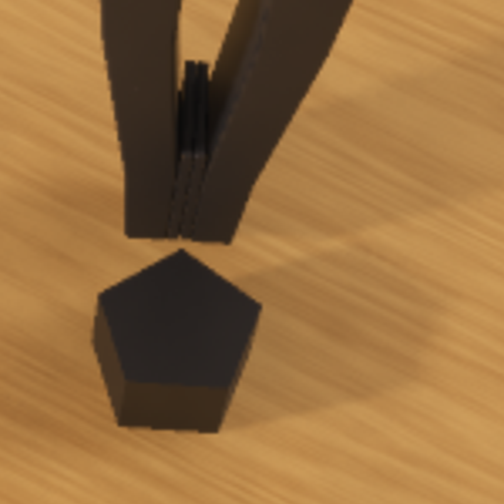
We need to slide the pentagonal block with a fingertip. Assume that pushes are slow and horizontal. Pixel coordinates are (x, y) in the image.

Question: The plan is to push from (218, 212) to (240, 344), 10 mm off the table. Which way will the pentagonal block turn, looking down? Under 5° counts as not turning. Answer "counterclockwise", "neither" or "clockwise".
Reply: clockwise
